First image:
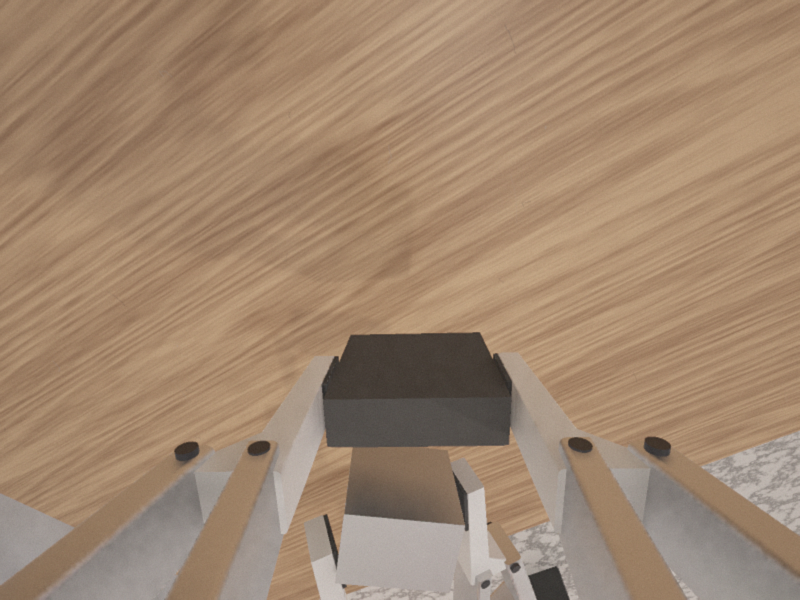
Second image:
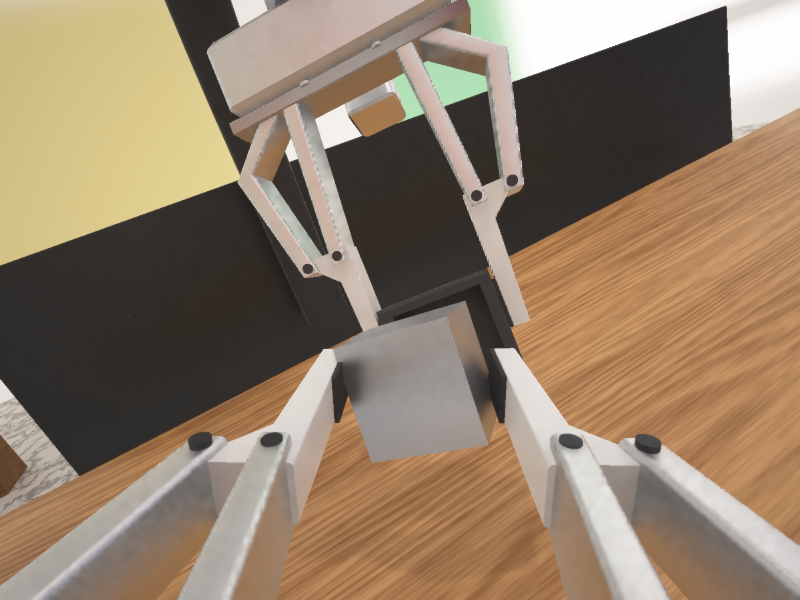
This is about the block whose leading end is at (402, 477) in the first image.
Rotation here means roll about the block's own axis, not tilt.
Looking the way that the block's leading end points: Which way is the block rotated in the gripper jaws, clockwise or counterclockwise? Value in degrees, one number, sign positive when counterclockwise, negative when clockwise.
19
